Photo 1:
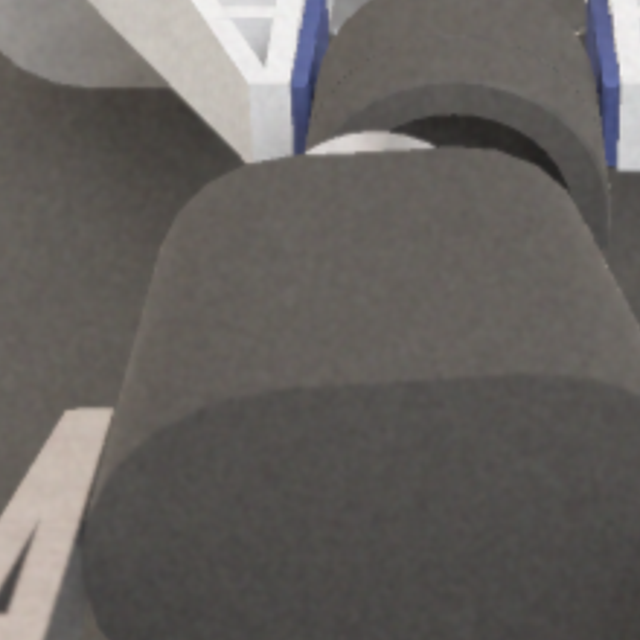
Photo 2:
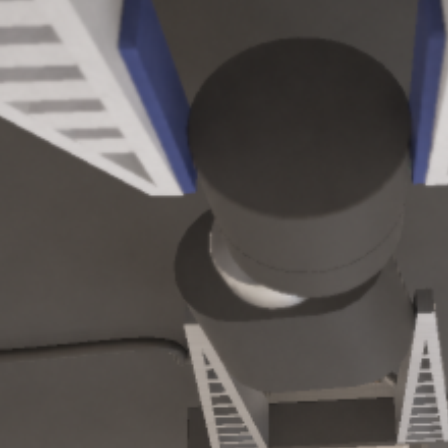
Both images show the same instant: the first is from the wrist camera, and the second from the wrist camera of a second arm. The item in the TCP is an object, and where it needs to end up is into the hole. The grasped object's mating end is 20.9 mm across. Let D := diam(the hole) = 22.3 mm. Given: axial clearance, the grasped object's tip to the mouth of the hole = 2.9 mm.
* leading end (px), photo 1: (370, 226)
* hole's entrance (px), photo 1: (454, 219)
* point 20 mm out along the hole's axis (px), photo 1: (452, 342)
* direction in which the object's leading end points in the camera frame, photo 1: [-0.11, -0.44, 0.89]
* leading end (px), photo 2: (268, 232)
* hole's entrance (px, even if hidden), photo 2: (312, 216)
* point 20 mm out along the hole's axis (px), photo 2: (320, 270)
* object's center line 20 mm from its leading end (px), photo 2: (293, 282)
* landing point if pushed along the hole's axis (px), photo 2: (266, 223)
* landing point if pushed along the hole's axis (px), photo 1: (372, 210)
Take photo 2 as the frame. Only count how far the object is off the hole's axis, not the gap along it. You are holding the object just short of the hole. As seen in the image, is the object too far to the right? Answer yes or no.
No
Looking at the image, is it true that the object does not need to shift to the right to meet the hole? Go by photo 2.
No
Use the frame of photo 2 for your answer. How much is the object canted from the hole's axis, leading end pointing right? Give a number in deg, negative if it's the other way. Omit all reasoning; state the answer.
-6.1
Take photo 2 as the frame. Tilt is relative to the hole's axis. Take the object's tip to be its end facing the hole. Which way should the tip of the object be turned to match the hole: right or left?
Right
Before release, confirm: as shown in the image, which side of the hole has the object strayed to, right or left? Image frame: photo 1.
Left
